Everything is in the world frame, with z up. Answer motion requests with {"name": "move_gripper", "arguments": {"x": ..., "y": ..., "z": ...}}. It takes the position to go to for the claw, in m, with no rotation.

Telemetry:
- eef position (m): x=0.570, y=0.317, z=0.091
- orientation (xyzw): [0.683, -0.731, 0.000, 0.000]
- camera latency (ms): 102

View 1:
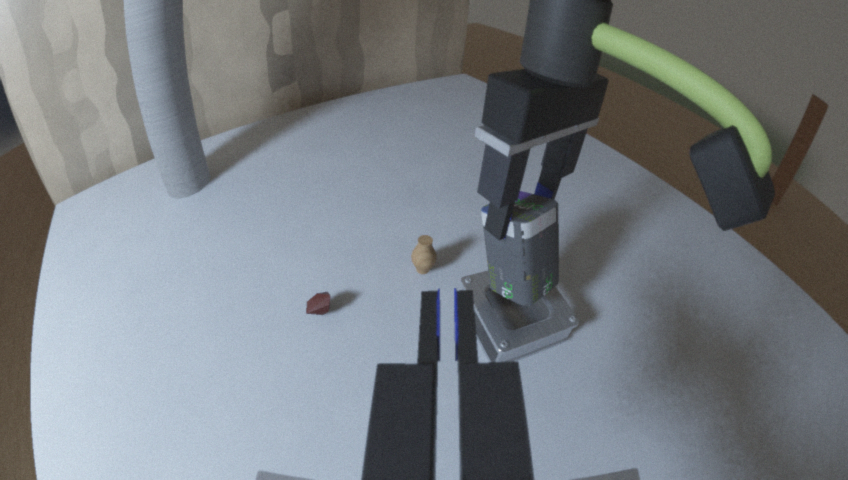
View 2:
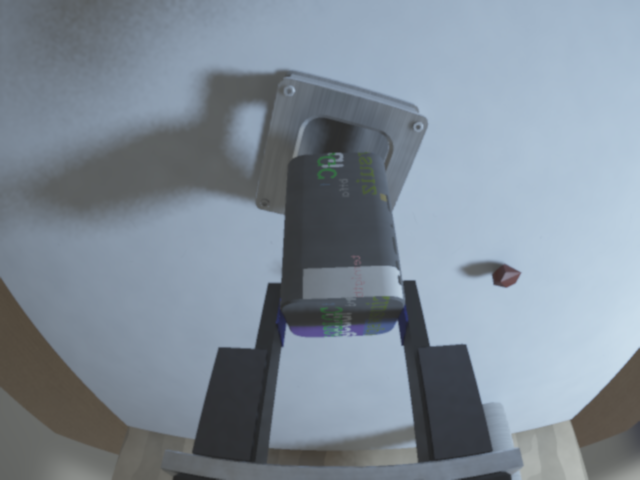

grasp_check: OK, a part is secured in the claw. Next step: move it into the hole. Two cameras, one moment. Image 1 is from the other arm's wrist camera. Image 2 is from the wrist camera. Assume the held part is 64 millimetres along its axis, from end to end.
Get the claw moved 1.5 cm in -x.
{"name": "move_gripper", "arguments": {"x": 0.555, "y": 0.317, "z": 0.091}}
